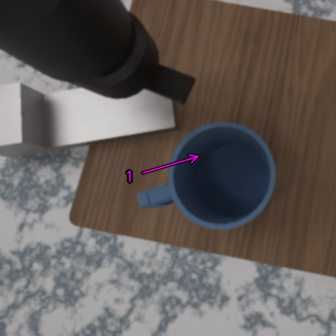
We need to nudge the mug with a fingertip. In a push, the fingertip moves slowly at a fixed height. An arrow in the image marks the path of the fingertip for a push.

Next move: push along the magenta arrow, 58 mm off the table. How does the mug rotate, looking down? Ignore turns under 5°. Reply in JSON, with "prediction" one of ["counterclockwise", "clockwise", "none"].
{"prediction": "clockwise"}
